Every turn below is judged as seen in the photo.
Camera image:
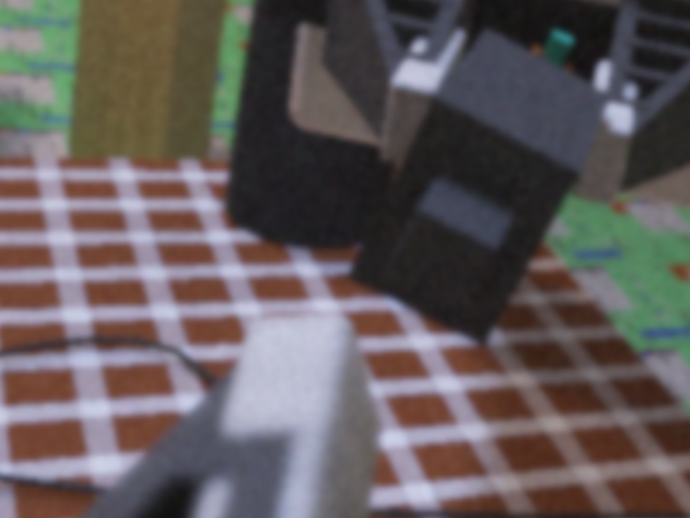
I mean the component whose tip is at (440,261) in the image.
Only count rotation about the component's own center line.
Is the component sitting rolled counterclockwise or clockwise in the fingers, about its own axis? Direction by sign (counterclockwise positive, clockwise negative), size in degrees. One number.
-15.1
